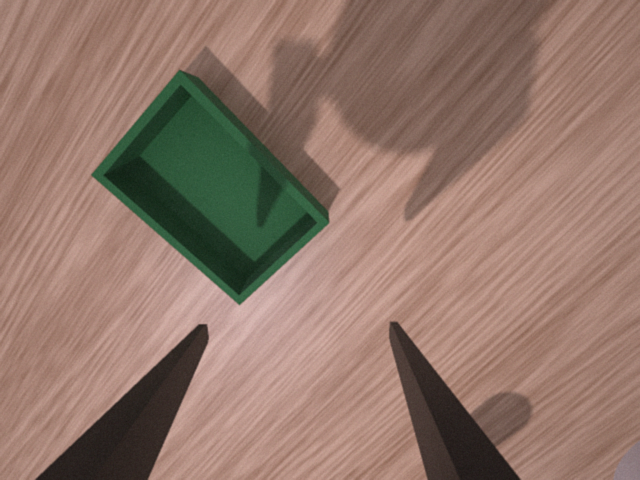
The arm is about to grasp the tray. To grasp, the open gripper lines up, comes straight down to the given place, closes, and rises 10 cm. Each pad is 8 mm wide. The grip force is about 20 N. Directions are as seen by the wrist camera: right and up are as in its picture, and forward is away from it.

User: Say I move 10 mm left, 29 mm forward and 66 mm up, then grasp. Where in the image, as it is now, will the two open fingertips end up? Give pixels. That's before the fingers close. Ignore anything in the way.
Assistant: (206, 177) and (356, 175)

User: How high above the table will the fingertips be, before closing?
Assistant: 15 mm

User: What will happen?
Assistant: It's held firmly, and lifts cleanly.
